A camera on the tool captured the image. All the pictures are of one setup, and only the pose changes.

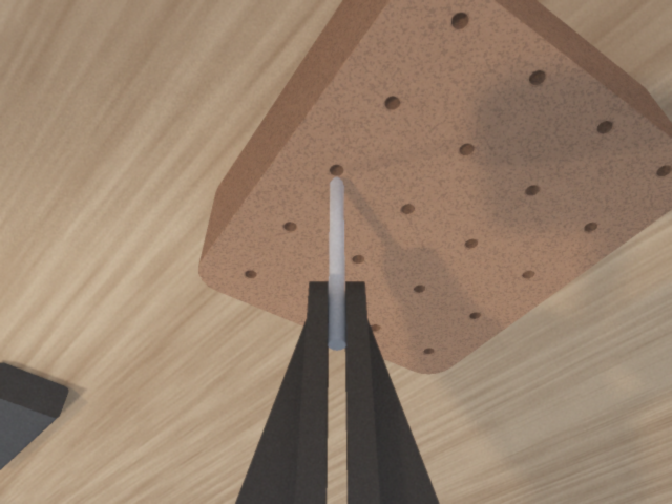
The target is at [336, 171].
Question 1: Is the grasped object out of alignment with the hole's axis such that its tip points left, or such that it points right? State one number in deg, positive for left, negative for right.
0
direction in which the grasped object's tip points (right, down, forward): [0.00, -0.70, 0.71]
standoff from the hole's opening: 3.9 mm

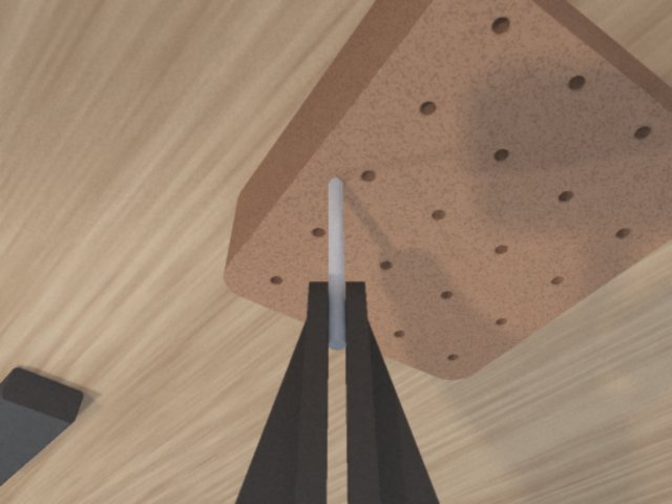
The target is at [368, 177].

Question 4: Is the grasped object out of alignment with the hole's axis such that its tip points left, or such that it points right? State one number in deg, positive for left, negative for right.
0
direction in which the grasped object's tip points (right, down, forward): [-0.01, -0.70, 0.71]
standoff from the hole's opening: 0.8 mm

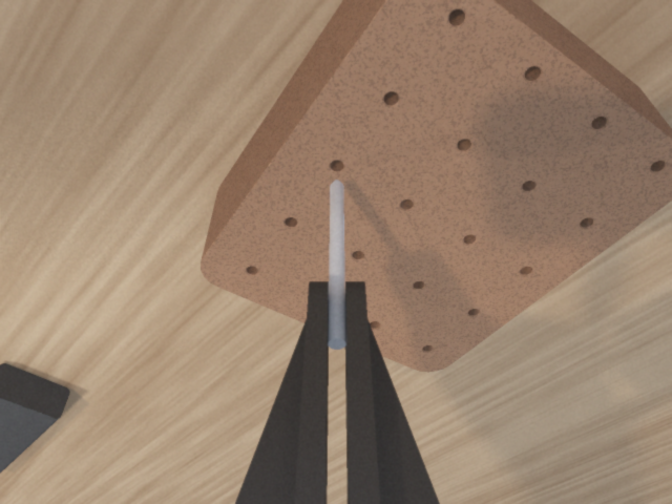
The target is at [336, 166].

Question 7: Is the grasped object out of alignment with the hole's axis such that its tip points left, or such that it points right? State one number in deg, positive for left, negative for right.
0
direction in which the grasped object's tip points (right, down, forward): [0.00, -0.68, 0.73]
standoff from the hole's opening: 7.8 mm

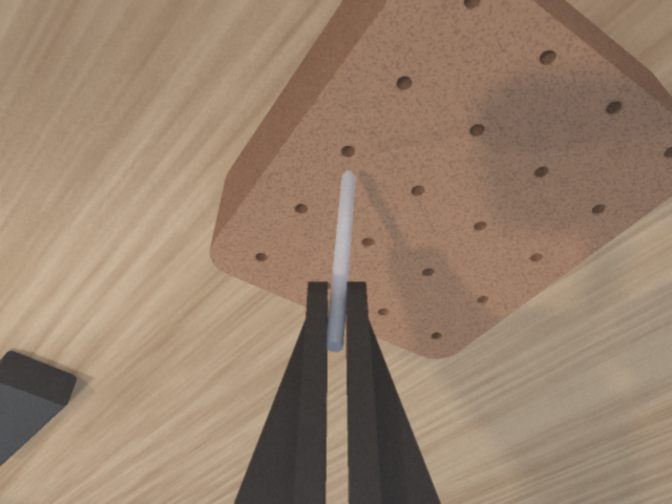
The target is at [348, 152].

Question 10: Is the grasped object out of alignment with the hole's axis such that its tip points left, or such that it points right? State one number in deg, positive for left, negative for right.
-4
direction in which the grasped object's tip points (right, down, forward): [0.07, -0.74, 0.67]
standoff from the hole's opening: 9.9 mm

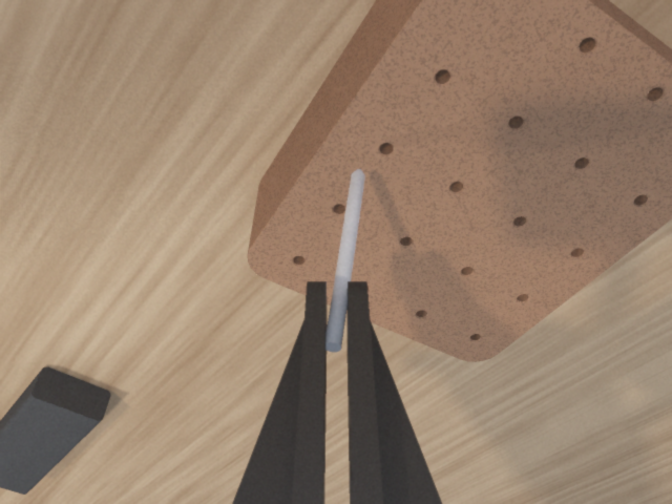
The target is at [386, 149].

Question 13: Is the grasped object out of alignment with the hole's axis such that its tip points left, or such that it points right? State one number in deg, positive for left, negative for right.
-8
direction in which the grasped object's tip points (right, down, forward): [0.12, -0.74, 0.66]
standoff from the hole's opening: 10.8 mm

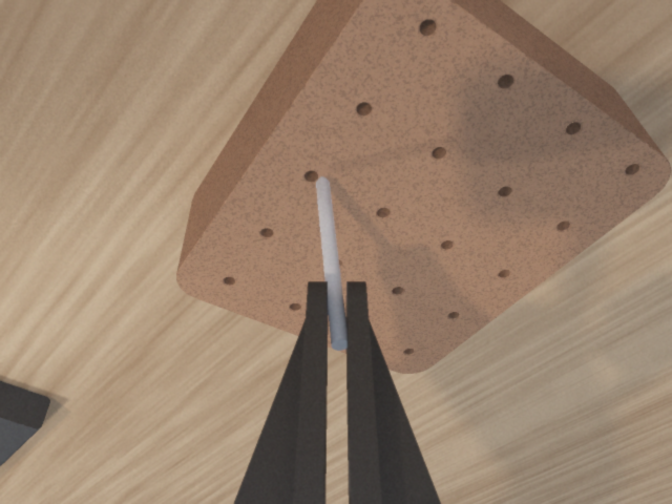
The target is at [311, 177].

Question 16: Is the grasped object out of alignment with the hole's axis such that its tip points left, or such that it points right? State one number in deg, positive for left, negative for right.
+3
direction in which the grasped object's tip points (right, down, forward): [-0.08, -0.70, 0.71]
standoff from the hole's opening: 3.7 mm

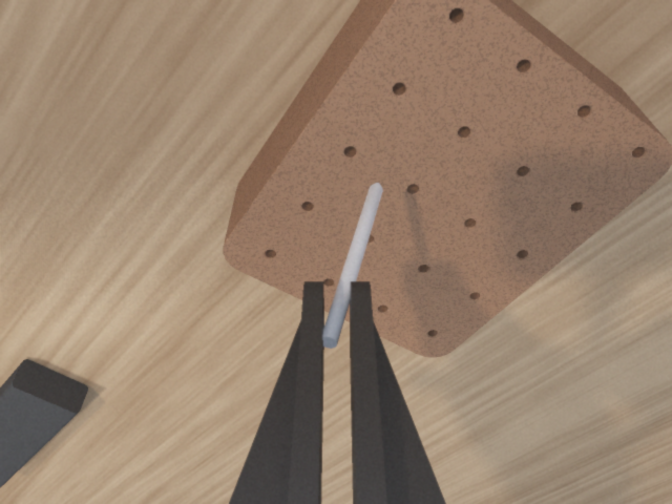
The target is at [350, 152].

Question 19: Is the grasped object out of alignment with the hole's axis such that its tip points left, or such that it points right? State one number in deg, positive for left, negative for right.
-14
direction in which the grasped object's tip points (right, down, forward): [0.23, -0.66, 0.71]
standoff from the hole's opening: 29.9 mm

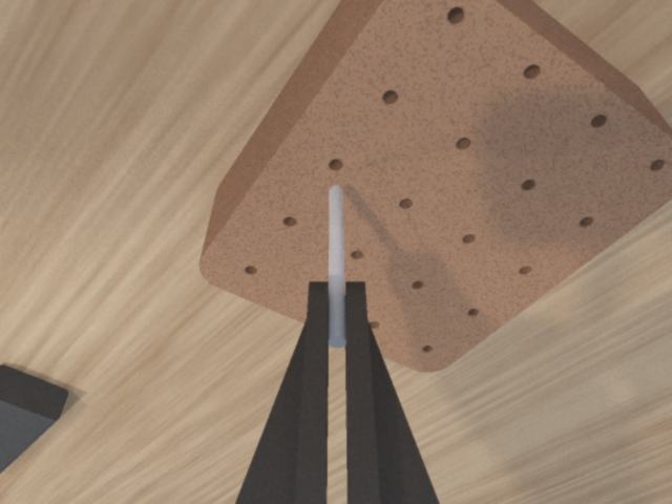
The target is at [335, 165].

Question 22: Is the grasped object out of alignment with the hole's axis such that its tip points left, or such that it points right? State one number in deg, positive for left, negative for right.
0
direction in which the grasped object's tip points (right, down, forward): [-0.01, -0.65, 0.76]
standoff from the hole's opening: 7.7 mm
